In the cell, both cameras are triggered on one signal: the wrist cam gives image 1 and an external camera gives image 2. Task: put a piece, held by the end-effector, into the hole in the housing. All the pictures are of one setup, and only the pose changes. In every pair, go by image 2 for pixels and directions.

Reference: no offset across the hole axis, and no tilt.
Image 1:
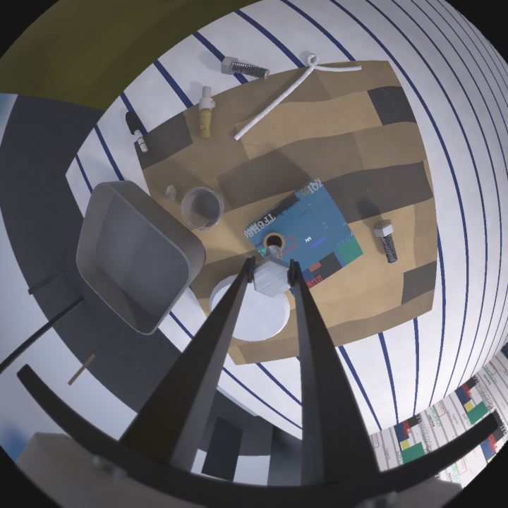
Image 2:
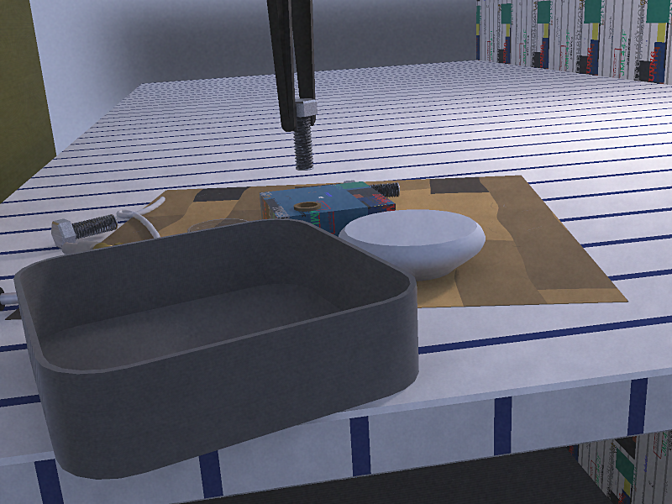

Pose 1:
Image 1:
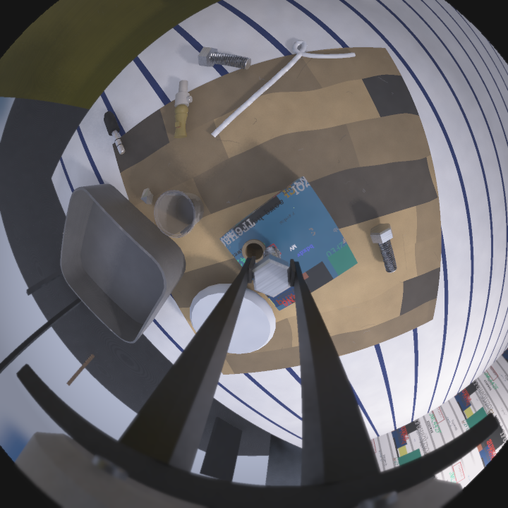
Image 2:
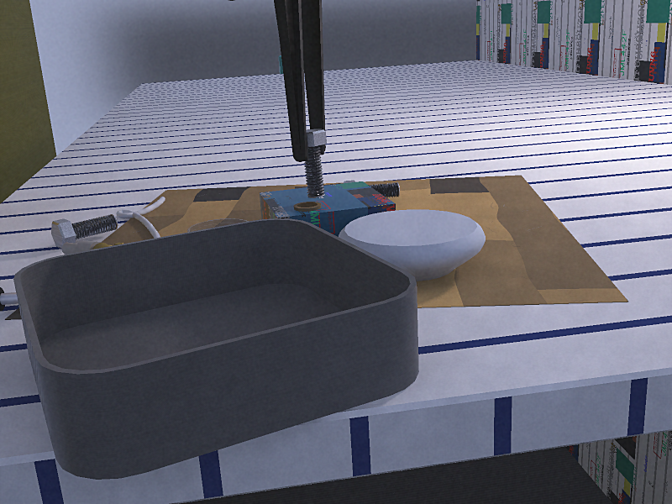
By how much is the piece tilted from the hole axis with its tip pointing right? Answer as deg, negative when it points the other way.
2.0
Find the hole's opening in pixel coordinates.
[307, 204]

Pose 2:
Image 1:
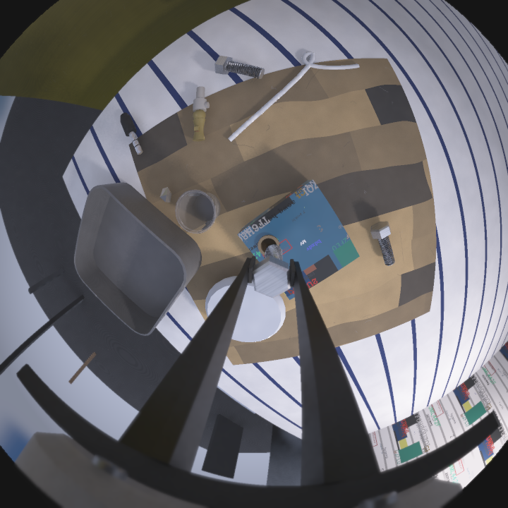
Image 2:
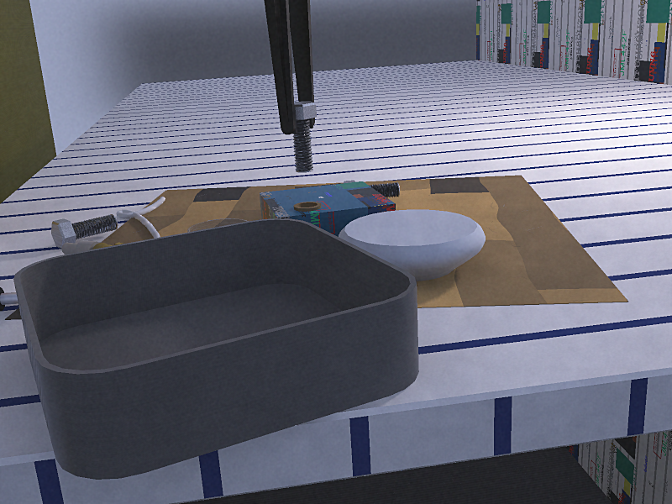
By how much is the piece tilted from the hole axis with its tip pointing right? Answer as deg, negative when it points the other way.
0.3
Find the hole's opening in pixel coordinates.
[307, 204]
